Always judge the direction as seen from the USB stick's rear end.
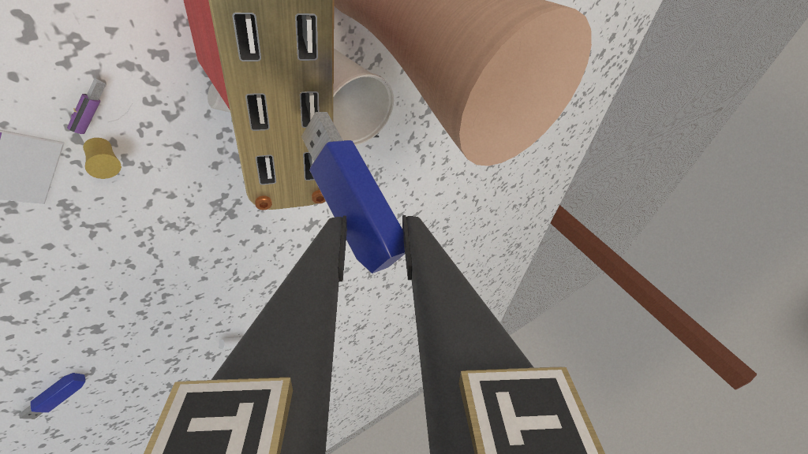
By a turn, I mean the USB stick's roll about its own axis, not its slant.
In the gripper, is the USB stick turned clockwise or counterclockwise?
Clockwise

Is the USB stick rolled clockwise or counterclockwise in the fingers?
Clockwise
